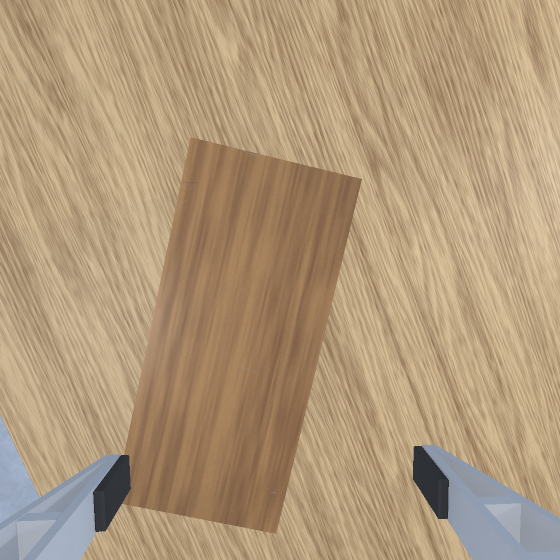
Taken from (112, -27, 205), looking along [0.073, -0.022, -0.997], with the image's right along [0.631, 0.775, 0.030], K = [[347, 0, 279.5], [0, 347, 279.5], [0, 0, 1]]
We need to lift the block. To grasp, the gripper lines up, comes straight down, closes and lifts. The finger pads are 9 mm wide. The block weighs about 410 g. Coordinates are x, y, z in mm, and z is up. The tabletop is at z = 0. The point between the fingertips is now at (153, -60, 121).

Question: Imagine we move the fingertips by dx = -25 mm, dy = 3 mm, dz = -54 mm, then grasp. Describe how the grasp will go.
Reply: It's held firmly, and lifts cleanly.

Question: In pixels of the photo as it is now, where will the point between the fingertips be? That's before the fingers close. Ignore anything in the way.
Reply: (238, 333)
